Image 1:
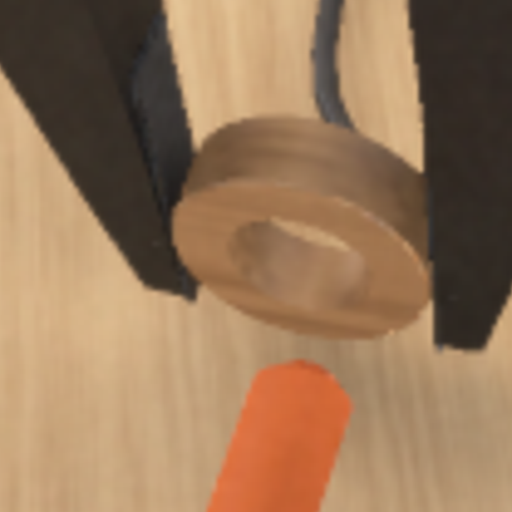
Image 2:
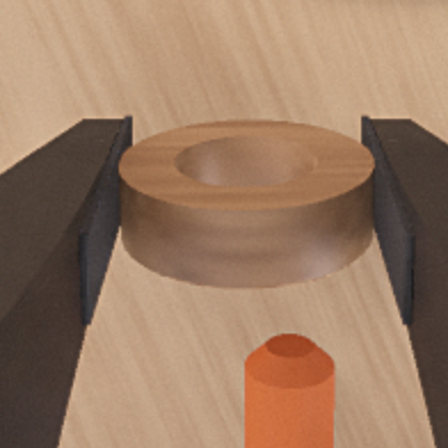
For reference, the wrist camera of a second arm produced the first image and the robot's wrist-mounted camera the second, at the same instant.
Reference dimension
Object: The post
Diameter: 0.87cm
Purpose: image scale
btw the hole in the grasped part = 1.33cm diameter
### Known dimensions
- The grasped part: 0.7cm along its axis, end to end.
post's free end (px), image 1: (308, 375)
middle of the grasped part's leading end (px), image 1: (299, 266)
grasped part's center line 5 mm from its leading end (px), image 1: (314, 221)
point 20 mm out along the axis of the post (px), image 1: (369, 194)
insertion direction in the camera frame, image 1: [-0.22, 0.85, -0.48]
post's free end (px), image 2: (289, 345)
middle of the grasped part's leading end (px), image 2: (247, 232)
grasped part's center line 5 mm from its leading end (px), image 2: (246, 182)
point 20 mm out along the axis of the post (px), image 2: (291, 144)
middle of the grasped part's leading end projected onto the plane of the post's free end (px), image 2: (247, 342)
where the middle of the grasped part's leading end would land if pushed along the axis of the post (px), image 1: (263, 370)
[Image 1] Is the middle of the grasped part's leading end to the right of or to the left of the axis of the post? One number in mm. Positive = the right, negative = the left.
-3.8
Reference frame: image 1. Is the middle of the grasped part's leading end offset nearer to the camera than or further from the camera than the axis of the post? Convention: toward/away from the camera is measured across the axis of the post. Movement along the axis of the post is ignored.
further
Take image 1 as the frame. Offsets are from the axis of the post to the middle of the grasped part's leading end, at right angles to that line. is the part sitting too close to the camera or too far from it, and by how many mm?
too far from the camera, 1.6 mm
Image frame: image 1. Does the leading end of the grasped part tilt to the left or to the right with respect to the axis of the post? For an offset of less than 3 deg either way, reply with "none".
none
